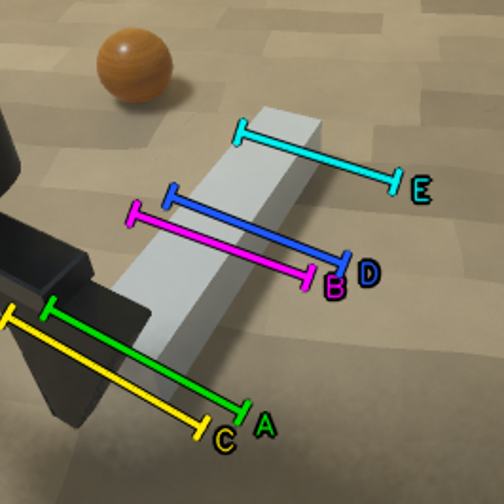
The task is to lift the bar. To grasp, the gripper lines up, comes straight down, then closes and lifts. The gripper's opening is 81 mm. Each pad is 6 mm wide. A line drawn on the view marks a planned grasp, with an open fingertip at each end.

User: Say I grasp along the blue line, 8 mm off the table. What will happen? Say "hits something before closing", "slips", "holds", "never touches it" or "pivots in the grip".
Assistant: holds
